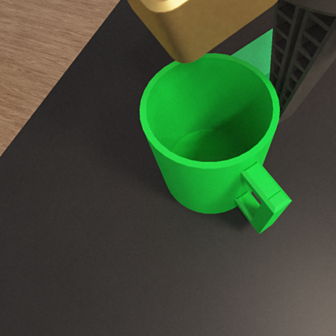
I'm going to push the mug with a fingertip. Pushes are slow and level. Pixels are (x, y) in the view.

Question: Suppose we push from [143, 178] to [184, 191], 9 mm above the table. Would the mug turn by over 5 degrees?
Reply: Yes.
